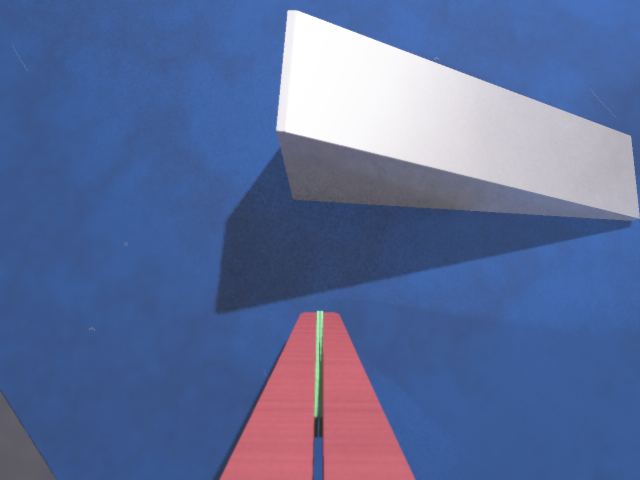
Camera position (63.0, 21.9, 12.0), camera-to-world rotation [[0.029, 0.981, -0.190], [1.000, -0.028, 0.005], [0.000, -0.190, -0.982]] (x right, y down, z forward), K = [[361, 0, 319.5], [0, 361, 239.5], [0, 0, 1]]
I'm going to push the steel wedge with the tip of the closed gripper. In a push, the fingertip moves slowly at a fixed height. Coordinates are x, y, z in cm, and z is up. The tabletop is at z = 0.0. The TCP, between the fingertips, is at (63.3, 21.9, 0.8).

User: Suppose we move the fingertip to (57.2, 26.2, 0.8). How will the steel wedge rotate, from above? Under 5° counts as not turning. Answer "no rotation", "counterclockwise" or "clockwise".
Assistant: no rotation

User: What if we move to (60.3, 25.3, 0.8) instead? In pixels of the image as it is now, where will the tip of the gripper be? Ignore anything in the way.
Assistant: (425, 218)
